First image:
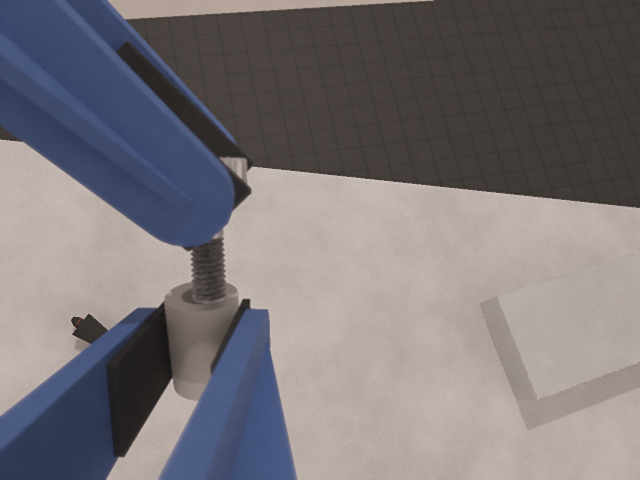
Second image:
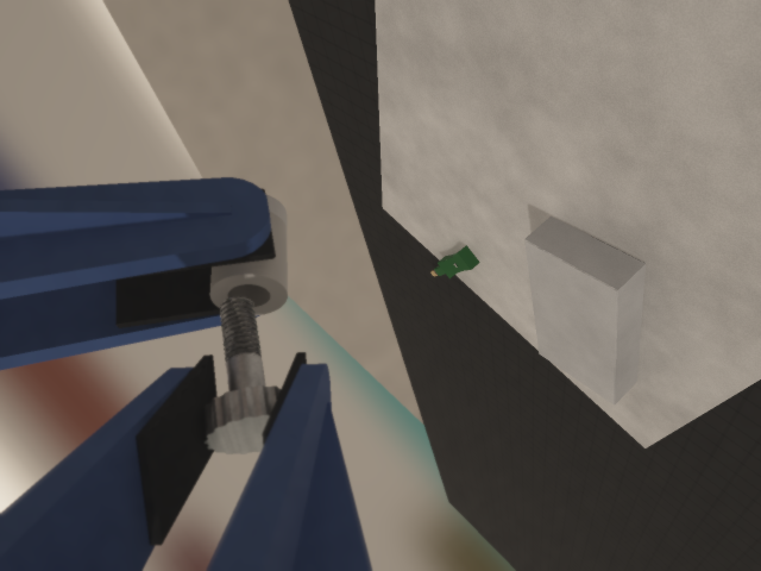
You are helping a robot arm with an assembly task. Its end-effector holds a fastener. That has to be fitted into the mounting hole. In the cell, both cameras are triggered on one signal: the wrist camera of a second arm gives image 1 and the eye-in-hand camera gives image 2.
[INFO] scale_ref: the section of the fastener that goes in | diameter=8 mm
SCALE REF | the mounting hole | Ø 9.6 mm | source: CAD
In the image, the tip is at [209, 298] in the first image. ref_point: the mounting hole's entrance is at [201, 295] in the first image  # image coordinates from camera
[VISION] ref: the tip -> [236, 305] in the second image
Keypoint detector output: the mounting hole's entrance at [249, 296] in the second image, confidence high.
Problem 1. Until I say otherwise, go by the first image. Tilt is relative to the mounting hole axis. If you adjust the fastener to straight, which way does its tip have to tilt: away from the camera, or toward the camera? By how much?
Away from the camera, 8.1 degrees
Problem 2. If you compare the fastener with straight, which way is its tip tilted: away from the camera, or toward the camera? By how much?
Toward the camera, 8.1 degrees
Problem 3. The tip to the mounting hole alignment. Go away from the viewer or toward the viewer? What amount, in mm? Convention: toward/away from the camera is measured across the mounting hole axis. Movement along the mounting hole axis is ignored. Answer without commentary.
away, 3.6 mm
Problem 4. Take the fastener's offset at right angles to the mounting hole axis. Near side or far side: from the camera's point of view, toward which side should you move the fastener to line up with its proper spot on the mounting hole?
Far side
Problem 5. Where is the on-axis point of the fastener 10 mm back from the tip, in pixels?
[207, 256]
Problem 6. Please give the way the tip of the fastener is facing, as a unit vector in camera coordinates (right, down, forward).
[0.01, 0.98, 0.21]
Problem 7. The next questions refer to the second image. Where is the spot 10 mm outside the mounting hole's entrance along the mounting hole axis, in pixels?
[248, 334]
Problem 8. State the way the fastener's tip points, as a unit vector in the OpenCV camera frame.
[-0.23, -0.81, 0.54]
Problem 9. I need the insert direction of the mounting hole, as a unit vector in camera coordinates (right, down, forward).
[-0.09, -0.83, 0.55]
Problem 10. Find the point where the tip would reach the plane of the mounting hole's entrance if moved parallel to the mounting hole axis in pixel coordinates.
[236, 302]
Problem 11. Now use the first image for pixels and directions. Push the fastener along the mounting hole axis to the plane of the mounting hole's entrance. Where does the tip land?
[210, 300]
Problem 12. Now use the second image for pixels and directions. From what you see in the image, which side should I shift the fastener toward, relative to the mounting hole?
The right
